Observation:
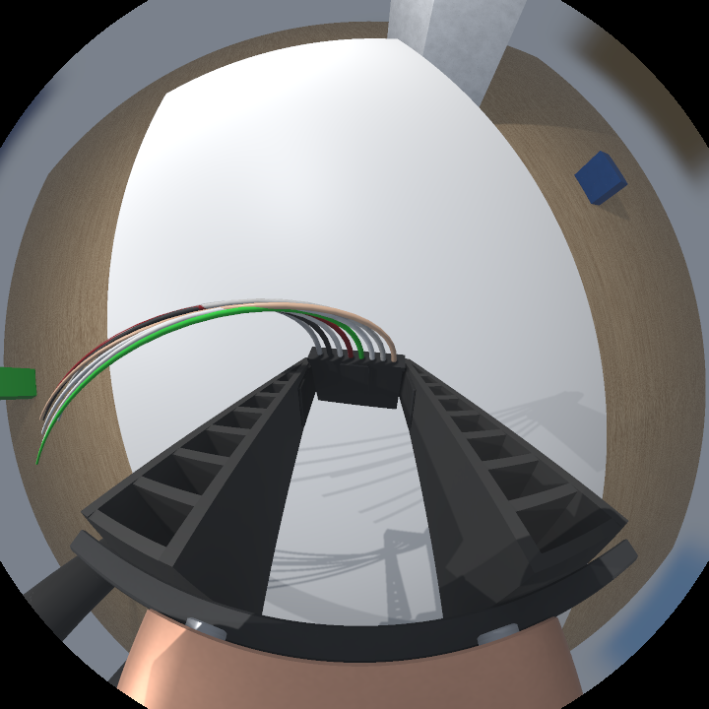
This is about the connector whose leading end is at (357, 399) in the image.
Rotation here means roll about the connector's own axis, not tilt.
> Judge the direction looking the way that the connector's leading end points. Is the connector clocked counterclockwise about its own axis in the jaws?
No
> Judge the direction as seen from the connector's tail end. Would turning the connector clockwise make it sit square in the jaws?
No
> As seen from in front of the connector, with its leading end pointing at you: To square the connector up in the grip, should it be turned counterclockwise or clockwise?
Clockwise
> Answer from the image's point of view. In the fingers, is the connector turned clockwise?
Yes
